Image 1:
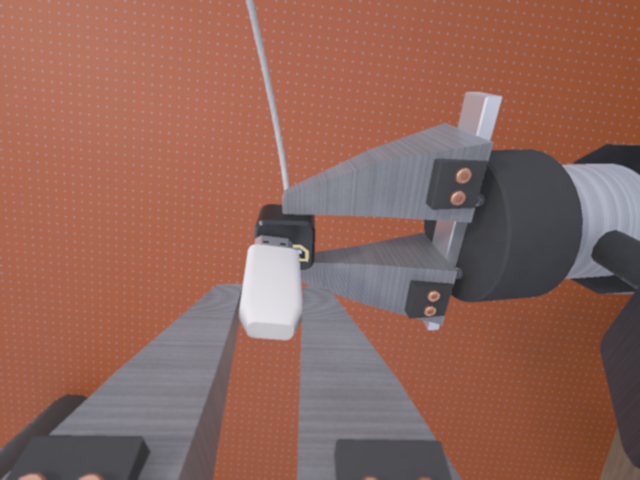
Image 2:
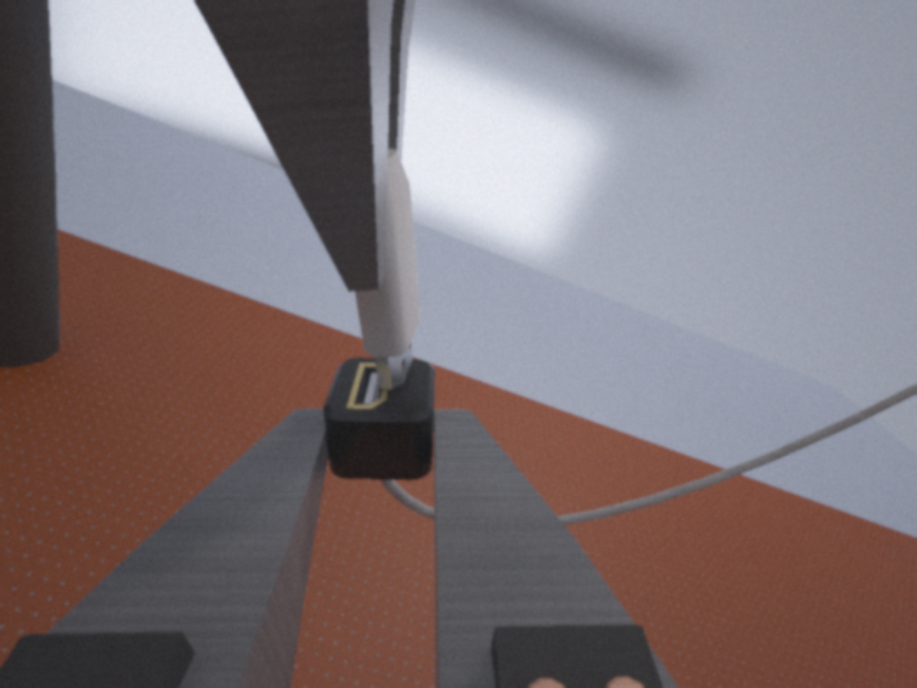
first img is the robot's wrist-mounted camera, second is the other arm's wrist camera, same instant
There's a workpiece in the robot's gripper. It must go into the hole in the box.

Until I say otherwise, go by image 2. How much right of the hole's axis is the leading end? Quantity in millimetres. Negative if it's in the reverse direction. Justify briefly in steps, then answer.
Leading end at (398, 369), hole at (371, 384)
Gap along the axis ≈ 0.8 mm
Pushed straight in, it lands at (398, 373)
Its miss has a component of 27.3 px right
Scale that way ≈ 4.79 px/mm
Offset = 27.3 / 4.79 = 5.7 mm
So: +5.7

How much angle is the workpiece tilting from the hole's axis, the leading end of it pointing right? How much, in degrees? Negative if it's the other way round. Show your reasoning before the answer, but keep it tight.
Leading end at (398, 369)
20 mm back along its center line: (388, 284)
If it were straight, that would be at (396, 282)
The difference has a component of 8.5 px left
At about 5.22 px/mm, that's 8.5 / 5.22 = 1.6 mm
Its tail end leans asin(1.6 / 20) = 5° that way, so its leading end points right
So: +5

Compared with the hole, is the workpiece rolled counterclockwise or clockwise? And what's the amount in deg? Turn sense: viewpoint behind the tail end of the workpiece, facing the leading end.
Clockwise, 9°

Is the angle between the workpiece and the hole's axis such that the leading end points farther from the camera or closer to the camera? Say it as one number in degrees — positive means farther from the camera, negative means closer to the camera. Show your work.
Leading end at (398, 369)
20 mm back along its center line: (388, 284)
If it were straight, that would be at (396, 282)
The difference has a component of 2.3 px closer to the camera
At about 1.92 px/mm, that's 2.3 / 1.92 = 1.2 mm
Its tail end leans asin(1.2 / 20) = 3° that way, so its leading end points farther from the camera
So: +3

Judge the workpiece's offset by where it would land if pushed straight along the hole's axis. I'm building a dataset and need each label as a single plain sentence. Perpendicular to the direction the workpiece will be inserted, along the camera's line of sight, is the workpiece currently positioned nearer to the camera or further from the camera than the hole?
It is positioned further from the camera.
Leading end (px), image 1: (274, 241)
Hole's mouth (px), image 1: (286, 252)
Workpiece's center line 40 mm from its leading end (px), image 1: (270, 322)
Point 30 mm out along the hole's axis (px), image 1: (281, 303)
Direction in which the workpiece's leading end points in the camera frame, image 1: [-0.07, -0.56, 0.82]
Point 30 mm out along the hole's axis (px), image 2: (363, 241)
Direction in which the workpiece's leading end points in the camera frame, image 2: [0.04, 0.83, 0.55]
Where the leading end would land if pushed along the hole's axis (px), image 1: (274, 240)
